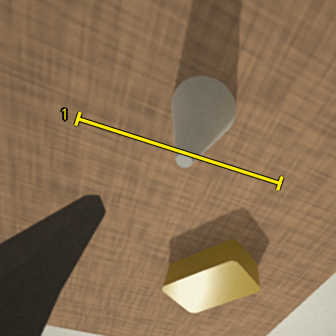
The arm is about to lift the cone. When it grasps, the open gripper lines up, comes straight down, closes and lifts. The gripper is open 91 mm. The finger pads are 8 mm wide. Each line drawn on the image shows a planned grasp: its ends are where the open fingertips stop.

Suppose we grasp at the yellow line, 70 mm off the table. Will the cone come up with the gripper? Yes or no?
Yes
